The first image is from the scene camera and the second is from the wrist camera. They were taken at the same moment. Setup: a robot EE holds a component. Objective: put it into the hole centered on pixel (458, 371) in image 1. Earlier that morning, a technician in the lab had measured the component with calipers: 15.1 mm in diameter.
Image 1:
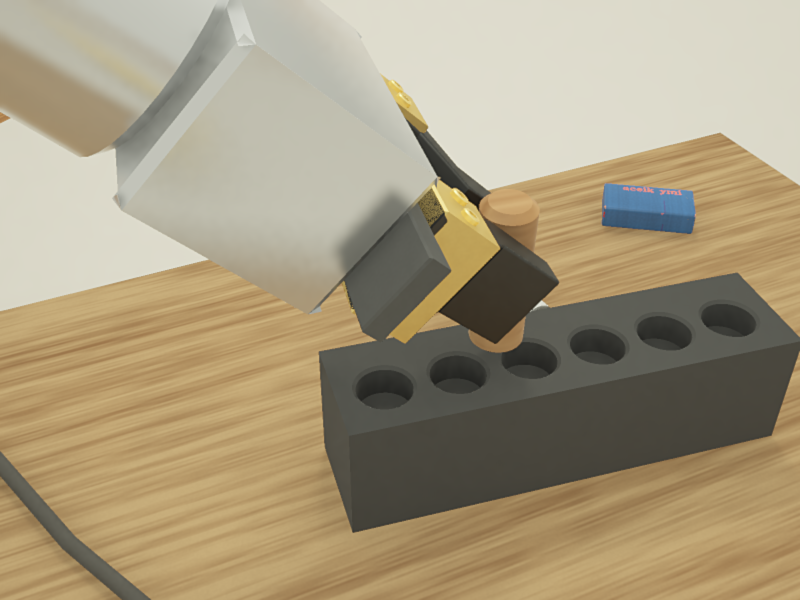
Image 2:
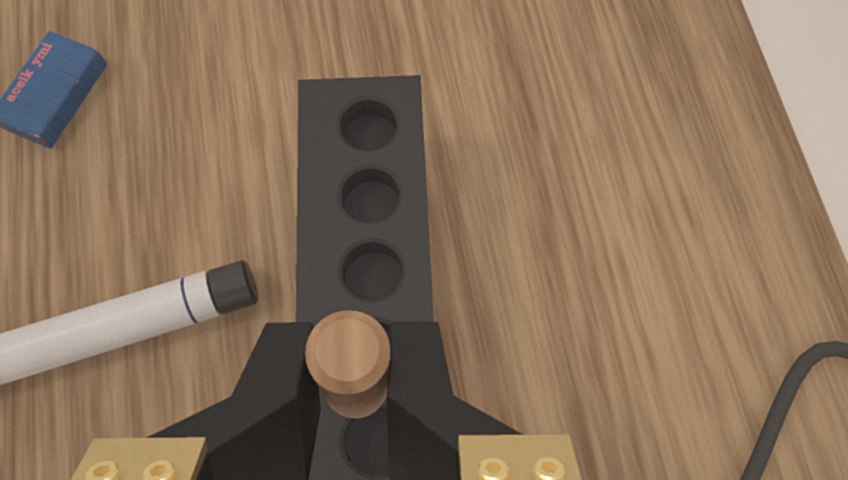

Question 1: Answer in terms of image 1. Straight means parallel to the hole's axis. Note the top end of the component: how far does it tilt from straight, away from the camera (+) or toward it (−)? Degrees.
-3°
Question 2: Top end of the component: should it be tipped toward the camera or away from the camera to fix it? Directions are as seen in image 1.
away
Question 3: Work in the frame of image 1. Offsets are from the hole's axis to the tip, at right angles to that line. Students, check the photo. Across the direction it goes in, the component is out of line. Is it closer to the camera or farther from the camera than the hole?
Farther
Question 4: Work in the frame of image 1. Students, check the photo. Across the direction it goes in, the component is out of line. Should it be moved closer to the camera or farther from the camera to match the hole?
Closer
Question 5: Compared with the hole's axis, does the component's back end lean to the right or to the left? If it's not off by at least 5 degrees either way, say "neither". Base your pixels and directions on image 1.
neither
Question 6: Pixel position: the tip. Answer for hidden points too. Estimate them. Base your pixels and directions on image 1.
(495,339)
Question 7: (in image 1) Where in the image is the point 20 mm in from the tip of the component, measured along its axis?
(501,283)
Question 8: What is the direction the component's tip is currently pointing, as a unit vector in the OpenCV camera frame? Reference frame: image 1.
[-0.01, 0.76, 0.65]
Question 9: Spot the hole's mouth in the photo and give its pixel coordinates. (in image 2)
(376,440)
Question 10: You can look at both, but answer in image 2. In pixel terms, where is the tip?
(356,386)
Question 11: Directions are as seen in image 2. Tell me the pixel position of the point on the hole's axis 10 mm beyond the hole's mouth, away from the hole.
(373,437)
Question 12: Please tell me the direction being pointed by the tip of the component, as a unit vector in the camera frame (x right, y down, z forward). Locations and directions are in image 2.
[-0.06, 0.33, 0.94]
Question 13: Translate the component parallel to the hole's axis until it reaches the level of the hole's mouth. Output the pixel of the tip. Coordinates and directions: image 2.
(358,389)
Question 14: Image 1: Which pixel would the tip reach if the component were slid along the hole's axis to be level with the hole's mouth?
(493,354)
